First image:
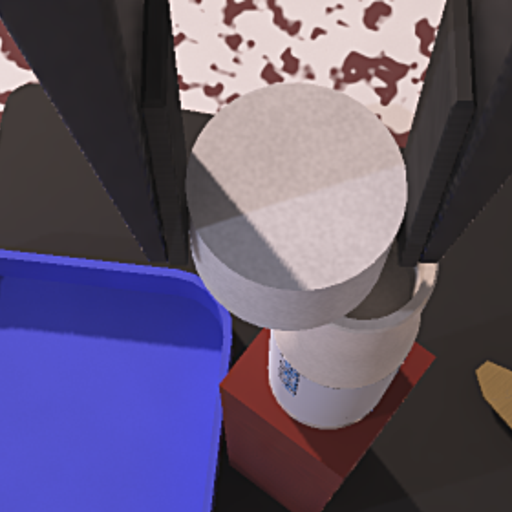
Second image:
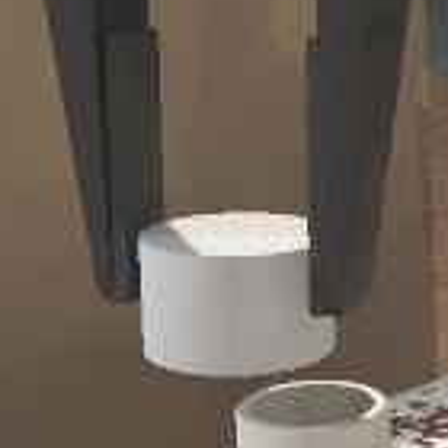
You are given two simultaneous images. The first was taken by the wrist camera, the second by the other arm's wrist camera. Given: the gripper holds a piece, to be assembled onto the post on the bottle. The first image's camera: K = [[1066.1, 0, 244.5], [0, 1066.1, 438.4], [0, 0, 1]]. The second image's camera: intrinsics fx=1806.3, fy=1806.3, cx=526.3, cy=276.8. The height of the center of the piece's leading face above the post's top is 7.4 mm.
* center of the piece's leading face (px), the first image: (288, 237)
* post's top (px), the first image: (363, 259)
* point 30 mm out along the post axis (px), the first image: (391, 173)
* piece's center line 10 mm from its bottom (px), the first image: (293, 206)
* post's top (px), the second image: (312, 404)
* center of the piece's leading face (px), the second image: (239, 348)
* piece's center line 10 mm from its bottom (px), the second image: (237, 279)
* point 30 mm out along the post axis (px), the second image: (301, 196)
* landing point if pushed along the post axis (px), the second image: (242, 397)
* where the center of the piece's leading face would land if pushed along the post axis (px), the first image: (287, 255)

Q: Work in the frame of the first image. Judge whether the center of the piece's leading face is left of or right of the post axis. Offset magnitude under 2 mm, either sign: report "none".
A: left

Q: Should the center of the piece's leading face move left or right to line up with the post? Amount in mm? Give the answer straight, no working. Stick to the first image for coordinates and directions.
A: 11 mm right

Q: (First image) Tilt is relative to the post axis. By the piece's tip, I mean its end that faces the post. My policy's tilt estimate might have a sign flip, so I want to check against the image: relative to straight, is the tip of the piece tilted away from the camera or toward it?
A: The tip is tilted toward the camera.

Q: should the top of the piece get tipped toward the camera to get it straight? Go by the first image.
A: yes
